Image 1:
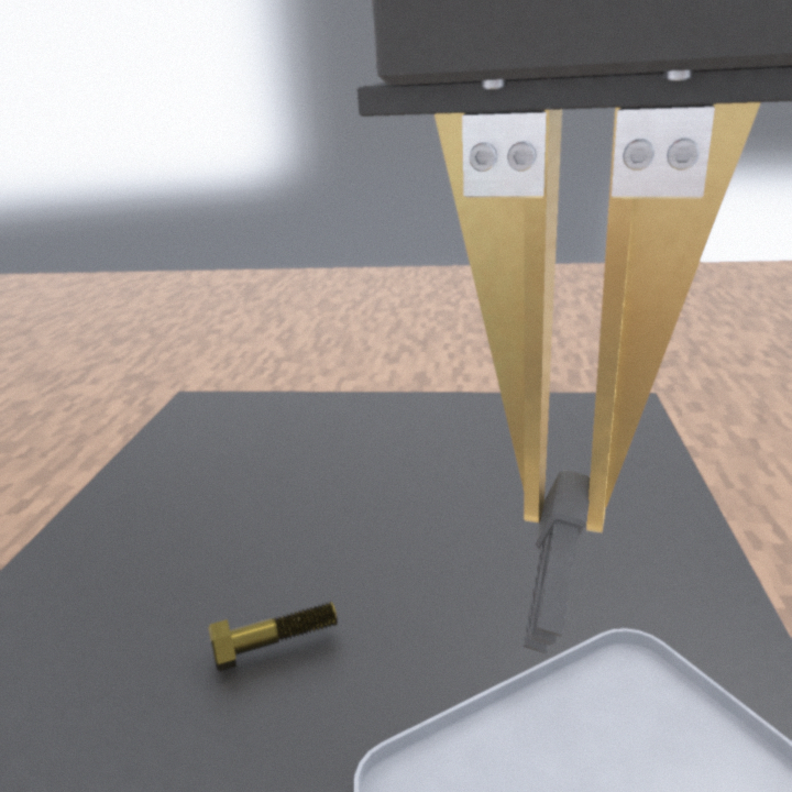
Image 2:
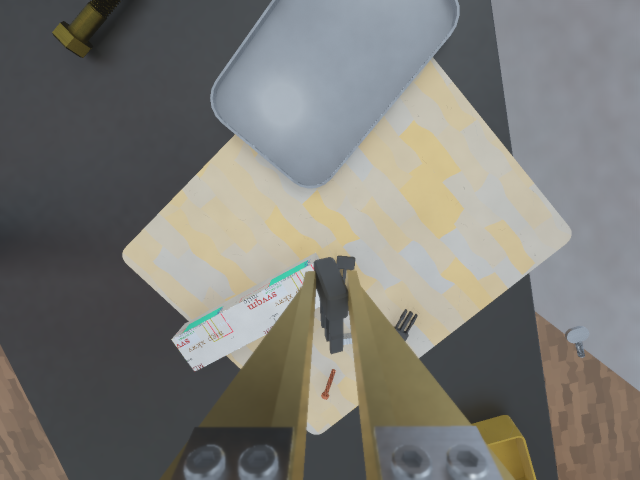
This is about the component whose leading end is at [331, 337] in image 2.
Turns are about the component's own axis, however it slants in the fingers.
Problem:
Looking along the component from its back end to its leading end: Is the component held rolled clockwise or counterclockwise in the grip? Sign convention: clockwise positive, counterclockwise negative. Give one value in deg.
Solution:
-16

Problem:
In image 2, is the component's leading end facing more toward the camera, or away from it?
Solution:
away

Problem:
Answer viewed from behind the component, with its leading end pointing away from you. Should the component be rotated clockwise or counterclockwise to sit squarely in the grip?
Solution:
clockwise
